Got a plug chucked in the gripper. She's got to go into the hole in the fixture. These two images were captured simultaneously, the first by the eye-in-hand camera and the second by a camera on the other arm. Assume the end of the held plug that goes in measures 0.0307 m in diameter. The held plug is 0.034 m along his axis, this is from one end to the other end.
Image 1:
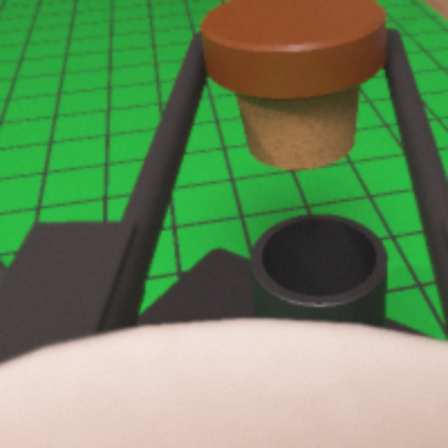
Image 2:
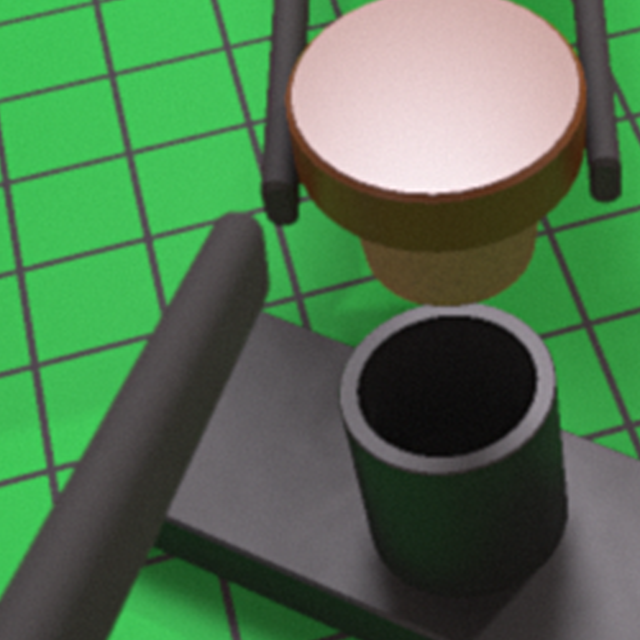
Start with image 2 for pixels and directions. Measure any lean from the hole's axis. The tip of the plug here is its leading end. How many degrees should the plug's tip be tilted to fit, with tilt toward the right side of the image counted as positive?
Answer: 2°
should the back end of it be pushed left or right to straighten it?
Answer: left
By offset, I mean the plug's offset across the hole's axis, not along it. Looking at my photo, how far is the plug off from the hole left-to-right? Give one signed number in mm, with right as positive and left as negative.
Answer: +4.1 mm
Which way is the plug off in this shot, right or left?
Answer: It's off to the right.
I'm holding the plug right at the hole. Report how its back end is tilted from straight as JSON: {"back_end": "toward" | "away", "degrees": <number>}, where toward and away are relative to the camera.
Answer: {"back_end": "toward", "degrees": 2}
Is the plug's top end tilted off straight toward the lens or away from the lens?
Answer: Toward the lens, 2 degrees.
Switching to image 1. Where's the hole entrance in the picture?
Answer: [318, 254]
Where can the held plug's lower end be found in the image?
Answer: [301, 141]
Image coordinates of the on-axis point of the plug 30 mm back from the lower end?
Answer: [293, 28]
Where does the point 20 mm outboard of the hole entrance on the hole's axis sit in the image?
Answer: [318, 194]
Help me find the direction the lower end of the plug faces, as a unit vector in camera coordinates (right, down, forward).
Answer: [0.06, 0.92, 0.39]
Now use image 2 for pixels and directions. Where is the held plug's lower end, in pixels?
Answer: [450, 240]
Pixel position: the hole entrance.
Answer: [447, 384]
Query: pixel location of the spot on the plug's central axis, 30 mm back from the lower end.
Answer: [437, 105]
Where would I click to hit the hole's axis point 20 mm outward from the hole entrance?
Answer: [434, 309]
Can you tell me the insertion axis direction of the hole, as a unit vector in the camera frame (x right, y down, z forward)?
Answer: [0.03, 0.64, 0.76]
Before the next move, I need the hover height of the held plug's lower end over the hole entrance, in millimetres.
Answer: 36.2 mm
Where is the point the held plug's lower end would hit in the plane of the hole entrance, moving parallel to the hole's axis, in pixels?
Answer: [471, 381]
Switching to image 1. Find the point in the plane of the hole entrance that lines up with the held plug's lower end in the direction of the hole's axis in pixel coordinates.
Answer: [303, 255]
